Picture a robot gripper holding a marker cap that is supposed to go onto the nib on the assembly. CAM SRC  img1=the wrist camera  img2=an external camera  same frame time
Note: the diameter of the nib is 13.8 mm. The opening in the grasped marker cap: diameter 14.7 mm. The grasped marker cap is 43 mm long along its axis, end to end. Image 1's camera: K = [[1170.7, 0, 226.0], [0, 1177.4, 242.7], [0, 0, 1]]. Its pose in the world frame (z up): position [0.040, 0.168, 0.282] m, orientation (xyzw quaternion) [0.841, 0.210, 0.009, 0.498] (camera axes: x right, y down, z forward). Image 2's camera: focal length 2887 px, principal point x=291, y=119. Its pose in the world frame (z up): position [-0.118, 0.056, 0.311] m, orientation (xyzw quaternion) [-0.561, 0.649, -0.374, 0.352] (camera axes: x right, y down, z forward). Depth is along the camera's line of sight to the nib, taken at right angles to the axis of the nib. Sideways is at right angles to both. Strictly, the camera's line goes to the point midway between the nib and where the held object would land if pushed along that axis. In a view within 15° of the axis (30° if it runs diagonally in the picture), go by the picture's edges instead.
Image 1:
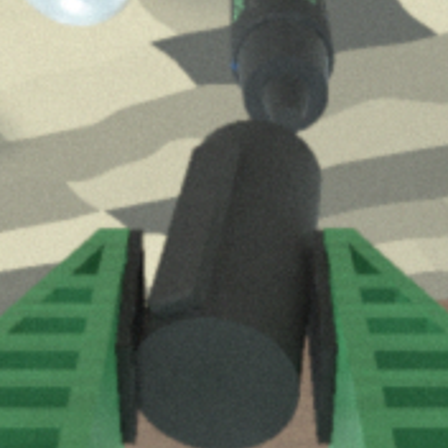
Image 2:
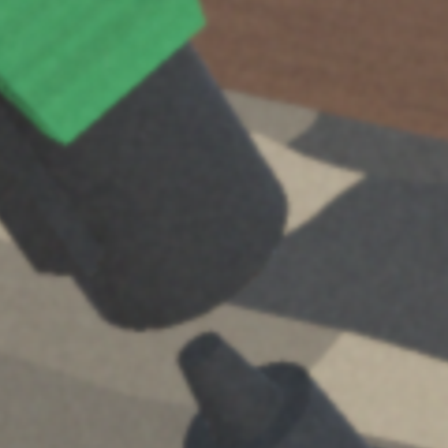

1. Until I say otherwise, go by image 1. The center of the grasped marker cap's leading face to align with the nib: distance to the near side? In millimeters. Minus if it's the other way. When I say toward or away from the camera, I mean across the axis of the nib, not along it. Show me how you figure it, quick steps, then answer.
Image 1: leading end at x=255, y=178, nib at x=288, y=120
Image 2: leading end at x=189, y=249, nib at x=198, y=349
Let g be the gap along the axis, d the offset away from image 1's camera, and s the offset to the right in image 1
s ≈ -4.9 mm
In image 1 it looks 7.0 mm out along the axis: 0.46 g + 0.89 d + 0.03 s = 7.0
In image 2 it looks 6.7 mm out along the axis: 0.87 g + 0.13 d + 0.48 s = 6.7
Solving: g = 10.0 mm, d = 2.9 mm
Answer: 2.9
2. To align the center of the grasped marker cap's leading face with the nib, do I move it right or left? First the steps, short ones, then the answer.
Leading end at x=255, y=178, nib at x=288, y=120
Gap along the axis ≈ 10.0 mm
Pushed straight on, it lands at x=254, y=142
Its miss has a component of 35.5 px left
Scale that way ≈ 7.2 px/mm
Offset = 35.5 / 7.2 = 4.9 mm
Answer: Right
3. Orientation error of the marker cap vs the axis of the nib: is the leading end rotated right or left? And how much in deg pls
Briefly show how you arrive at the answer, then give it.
Leading end at x=255, y=178
30 mm back along its center line: x=228, y=312
If it were straight, that would be at x=261, y=313
The difference has a component of 32.3 px left
At about 8.98 px/mm, that's 32.3 / 8.98 = 3.6 mm
Its rear end leans asin(3.6 / 30) = 7° that way, so its leading end points right
Answer: 7° right
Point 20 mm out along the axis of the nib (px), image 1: x=295, y=195
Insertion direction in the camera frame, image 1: [0.00, -0.54, 0.84]
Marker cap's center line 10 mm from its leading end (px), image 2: x=129, y=160
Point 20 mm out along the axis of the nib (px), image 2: x=65, y=169
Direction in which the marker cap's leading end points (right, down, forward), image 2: [0.44, 0.70, 0.56]
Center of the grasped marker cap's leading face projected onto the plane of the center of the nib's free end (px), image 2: x=254, y=338
